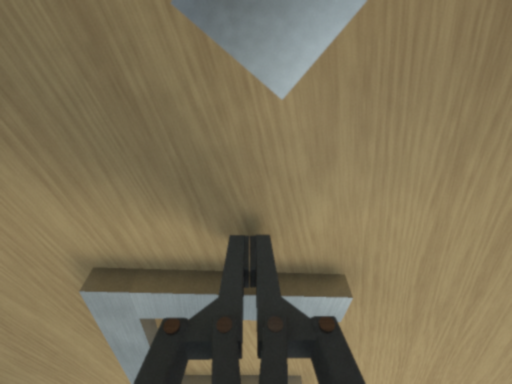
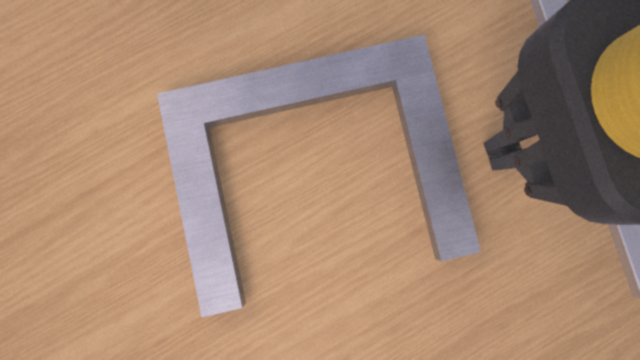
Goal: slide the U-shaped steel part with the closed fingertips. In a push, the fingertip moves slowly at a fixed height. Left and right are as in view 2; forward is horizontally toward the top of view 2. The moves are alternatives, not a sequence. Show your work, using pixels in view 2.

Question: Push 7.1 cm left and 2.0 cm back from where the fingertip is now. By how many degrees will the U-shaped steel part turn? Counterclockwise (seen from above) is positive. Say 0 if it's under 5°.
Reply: Center of mass: [310, 146]
Path: [497, 153] to [374, 189]
Looking along the push, its line passes 3.4 cm left of the center of mass.
Pushing on the left turns it clockwise.
Answer: -10

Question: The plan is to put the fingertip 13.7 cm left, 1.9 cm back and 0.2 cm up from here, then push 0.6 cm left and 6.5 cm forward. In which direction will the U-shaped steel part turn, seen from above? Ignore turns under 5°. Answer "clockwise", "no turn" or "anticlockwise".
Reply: Center of mass: [310, 146]
Path: [258, 187] to [250, 74]
Looking along the push, its line passes 3.1 cm left of the center of mass.
Pushing on the left turns it clockwise.
Answer: clockwise
